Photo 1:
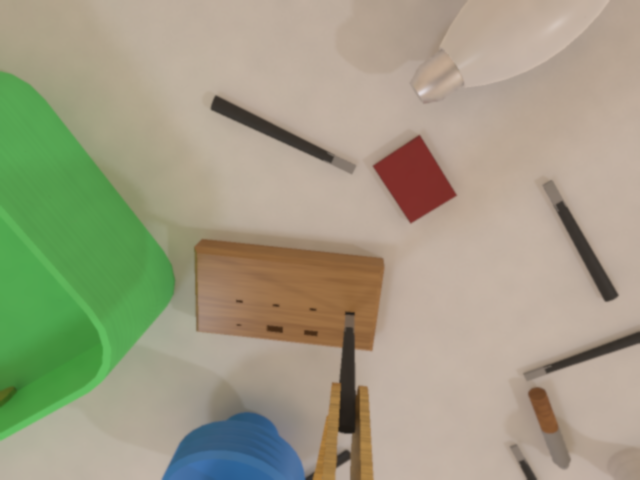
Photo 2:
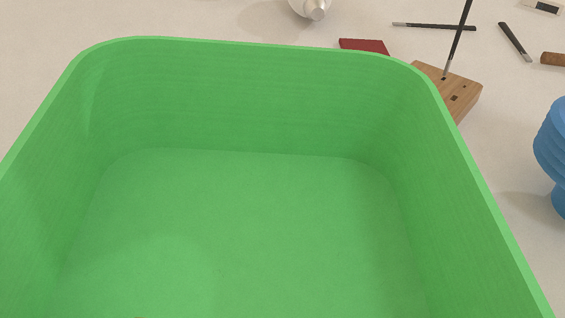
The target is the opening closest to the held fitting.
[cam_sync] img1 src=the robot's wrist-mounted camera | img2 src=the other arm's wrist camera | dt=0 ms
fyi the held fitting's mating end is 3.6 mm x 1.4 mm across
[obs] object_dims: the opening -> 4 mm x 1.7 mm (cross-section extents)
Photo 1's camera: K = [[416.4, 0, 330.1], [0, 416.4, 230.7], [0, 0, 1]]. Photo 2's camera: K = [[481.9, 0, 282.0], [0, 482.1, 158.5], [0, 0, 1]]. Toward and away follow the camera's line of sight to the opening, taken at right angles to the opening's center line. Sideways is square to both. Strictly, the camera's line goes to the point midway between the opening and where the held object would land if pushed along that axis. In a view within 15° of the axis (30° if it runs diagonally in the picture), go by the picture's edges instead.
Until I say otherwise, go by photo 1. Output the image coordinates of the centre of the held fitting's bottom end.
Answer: [349, 316]

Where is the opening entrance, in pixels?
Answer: [349, 313]

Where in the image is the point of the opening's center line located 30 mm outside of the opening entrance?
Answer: [348, 361]

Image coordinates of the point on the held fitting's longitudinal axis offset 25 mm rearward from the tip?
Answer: [348, 356]

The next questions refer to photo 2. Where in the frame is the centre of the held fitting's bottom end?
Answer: [444, 74]

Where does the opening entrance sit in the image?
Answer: [443, 78]

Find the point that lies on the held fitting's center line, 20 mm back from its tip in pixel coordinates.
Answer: [457, 36]

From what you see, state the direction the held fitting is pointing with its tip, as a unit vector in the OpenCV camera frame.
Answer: [-0.09, 0.78, 0.62]

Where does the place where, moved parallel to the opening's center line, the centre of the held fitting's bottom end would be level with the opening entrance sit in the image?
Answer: [443, 78]

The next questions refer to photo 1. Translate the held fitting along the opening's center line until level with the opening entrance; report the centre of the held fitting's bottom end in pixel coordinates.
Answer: [349, 313]

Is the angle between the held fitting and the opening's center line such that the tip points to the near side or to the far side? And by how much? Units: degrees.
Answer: 0 degrees

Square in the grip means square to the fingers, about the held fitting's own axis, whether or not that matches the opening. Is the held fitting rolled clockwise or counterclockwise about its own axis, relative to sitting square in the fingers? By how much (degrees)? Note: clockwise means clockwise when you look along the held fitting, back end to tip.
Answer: Unclear from this view: probably between 4 degrees clockwise and 25 degrees counterclockwise. A closer look or another angle would help.

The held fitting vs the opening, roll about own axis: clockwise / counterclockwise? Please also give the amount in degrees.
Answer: Hard to tell from this view: probably between 15 degrees clockwise and 14 degrees counterclockwise. A closer look or another angle would help.
